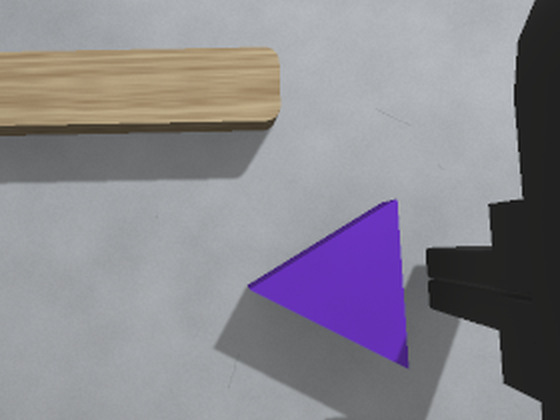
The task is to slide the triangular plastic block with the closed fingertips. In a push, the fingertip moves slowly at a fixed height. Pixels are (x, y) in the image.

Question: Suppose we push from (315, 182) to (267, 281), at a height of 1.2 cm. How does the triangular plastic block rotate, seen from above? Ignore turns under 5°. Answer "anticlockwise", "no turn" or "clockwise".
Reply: anticlockwise
